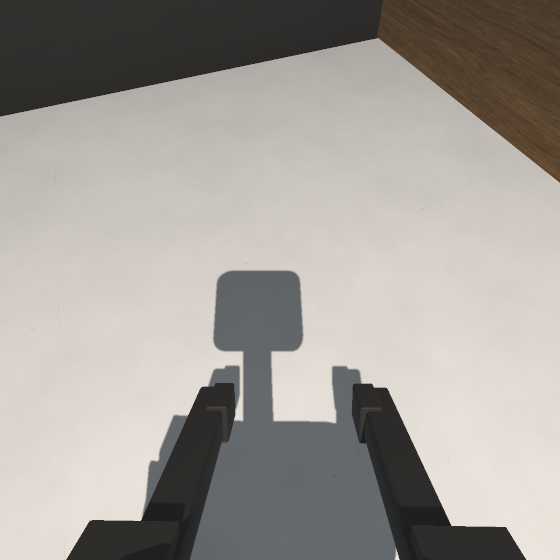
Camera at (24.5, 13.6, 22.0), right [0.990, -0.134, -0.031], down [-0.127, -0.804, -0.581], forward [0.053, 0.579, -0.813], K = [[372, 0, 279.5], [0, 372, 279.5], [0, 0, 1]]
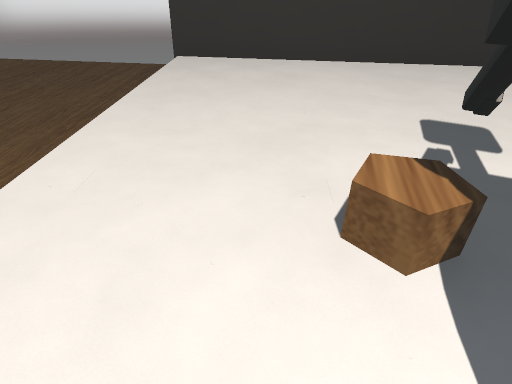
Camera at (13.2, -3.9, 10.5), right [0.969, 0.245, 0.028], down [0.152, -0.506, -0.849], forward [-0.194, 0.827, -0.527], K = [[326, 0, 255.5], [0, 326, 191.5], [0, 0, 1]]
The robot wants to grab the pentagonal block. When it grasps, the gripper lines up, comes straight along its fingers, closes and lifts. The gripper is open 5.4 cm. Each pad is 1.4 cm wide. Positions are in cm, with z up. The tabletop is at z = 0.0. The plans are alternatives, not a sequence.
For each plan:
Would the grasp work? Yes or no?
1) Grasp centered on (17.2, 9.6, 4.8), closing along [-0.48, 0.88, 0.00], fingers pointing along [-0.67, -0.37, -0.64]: No
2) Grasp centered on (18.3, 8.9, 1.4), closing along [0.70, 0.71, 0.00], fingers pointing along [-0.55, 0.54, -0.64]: Yes
